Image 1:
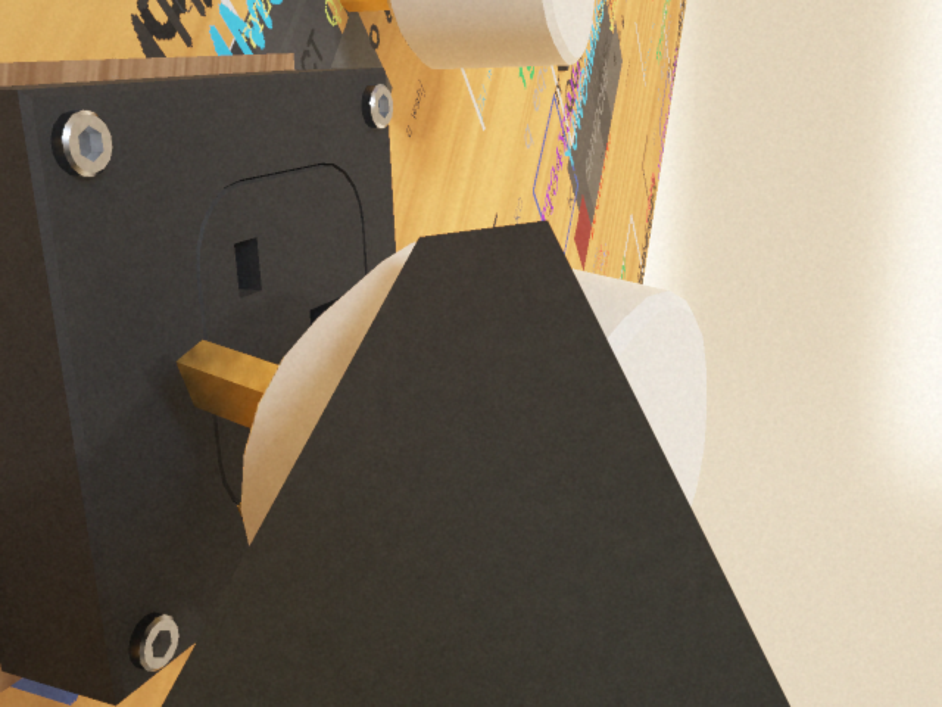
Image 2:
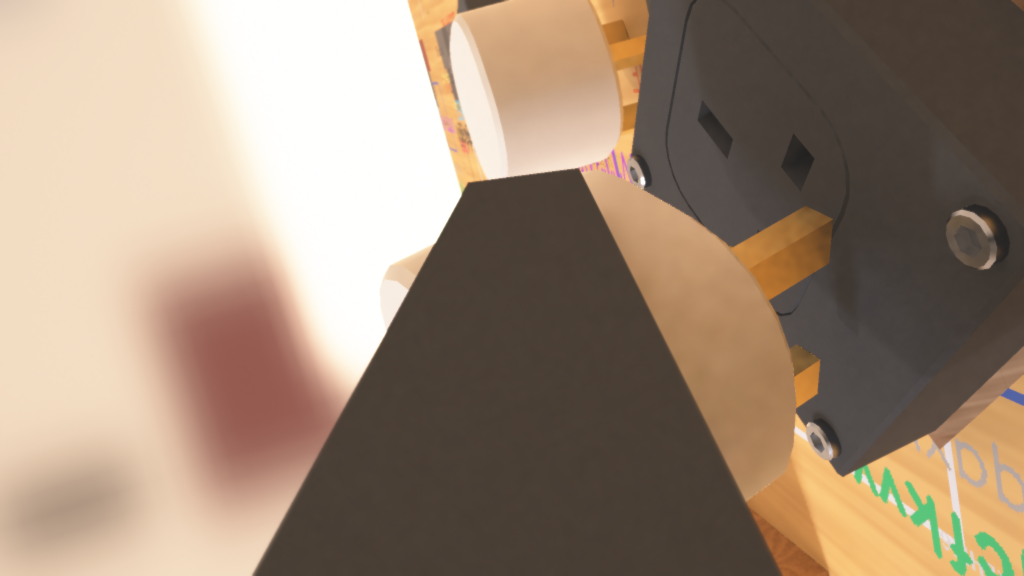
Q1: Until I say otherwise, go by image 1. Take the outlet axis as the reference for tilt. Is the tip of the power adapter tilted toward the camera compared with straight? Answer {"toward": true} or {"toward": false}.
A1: {"toward": false}
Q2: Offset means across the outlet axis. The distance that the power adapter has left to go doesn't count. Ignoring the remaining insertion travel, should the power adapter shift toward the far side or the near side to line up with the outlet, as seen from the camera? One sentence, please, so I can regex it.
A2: It should shift toward the far side.
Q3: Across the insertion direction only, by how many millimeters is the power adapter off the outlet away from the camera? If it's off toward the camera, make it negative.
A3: -15.8 mm
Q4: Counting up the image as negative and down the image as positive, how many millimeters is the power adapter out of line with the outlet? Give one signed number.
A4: +8.4 mm
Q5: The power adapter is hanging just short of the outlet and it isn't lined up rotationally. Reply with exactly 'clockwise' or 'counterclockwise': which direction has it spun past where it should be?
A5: counterclockwise
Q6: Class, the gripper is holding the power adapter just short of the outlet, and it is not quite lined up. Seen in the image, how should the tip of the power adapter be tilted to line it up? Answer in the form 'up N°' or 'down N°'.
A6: down 9°
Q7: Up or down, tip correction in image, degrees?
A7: Down 9°
